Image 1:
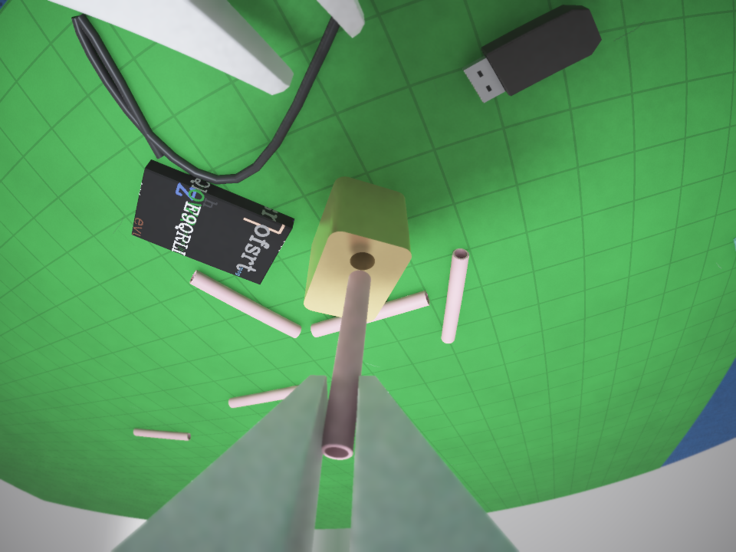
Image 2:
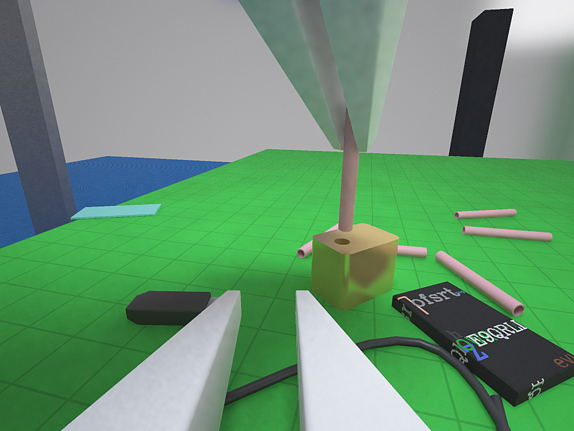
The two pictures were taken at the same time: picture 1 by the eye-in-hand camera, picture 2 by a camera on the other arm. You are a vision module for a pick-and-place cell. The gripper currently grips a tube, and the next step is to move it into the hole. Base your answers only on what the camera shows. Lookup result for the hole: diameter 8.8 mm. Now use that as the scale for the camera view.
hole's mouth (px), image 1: (362, 261)
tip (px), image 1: (359, 279)
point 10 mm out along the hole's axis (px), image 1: (362, 282)
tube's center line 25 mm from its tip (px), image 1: (352, 332)
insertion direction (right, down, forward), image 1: [0.00, -0.72, 0.69]
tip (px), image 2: (345, 228)
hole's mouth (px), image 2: (342, 241)
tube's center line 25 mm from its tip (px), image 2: (348, 185)
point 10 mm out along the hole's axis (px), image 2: (343, 224)
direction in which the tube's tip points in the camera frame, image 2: [0.02, 0.89, 0.46]
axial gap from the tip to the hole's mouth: 7.6 mm
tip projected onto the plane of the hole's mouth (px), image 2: (344, 241)
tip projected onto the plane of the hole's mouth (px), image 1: (360, 263)
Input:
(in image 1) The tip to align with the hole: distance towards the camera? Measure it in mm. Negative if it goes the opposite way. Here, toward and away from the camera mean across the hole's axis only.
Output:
1.0
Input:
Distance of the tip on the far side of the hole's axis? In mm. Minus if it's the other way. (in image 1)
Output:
1.0
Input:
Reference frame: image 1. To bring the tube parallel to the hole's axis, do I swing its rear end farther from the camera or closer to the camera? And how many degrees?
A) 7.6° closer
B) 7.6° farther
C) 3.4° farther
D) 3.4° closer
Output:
B
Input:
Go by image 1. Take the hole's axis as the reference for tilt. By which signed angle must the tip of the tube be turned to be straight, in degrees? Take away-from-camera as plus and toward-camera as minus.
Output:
-7.6°
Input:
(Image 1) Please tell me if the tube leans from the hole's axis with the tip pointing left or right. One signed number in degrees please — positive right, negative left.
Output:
4.2
